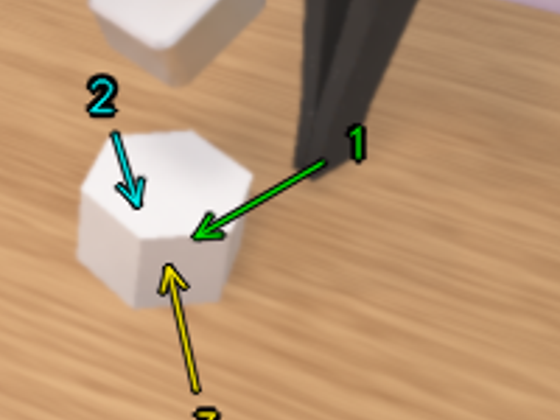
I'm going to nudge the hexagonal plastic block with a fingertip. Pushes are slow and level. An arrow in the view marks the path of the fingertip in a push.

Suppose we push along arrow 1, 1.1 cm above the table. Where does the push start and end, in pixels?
From (322, 162) to (196, 236)

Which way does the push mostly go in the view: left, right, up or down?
left

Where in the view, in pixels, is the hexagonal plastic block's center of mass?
(163, 217)

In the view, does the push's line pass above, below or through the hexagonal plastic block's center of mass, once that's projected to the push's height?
Below it

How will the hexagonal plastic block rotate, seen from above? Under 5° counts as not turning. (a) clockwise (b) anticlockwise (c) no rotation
a
